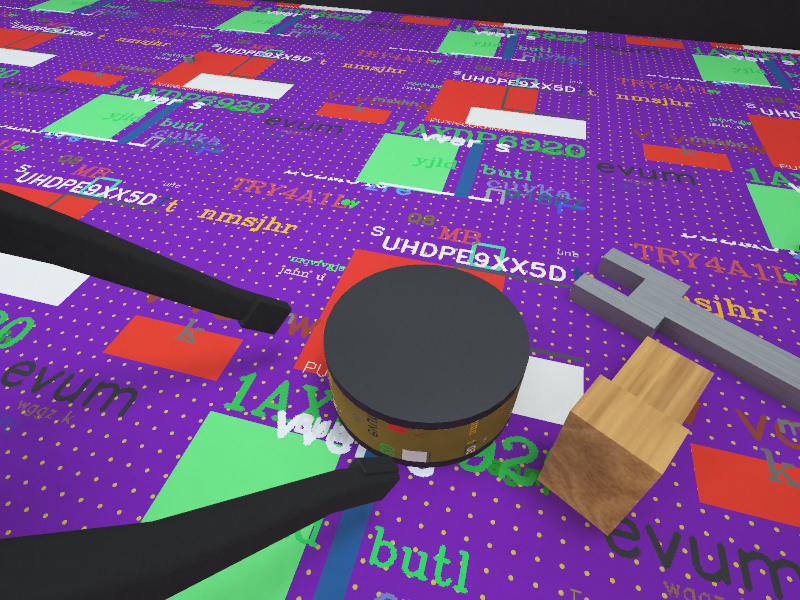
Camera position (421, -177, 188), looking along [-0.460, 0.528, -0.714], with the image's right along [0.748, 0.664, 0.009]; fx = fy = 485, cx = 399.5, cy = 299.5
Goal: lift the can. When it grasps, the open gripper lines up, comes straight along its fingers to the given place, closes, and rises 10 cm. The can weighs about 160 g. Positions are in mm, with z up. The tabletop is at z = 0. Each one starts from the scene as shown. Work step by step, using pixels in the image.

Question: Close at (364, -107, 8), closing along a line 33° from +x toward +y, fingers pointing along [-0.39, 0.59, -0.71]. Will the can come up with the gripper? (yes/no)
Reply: Open fingertips: (307, 443) and (507, 471)
Their height above the table: 8 mm
Way in: clear.
The fingers overlap it by 5 mm from their tips.
They only catch its edge, so the first finger pushes it aside.
Answer: no

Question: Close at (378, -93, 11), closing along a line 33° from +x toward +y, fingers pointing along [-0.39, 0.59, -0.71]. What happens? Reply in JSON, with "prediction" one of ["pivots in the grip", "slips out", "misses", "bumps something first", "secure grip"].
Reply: Open fingertips: (358, 436) and (562, 465)
Their height above the table: 11 mm
Way in: a finger hits the stepped block at (605, 477).
Answer: {"prediction": "bumps something first"}
